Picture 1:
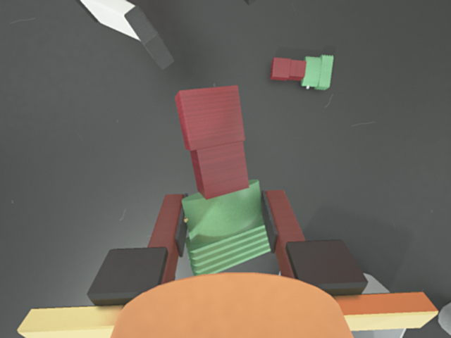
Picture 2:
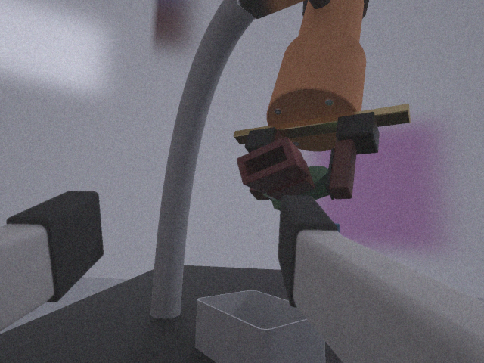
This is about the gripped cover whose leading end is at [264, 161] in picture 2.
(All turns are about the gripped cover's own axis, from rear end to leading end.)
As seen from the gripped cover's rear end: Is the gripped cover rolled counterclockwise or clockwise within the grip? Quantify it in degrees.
Clockwise, 20 degrees
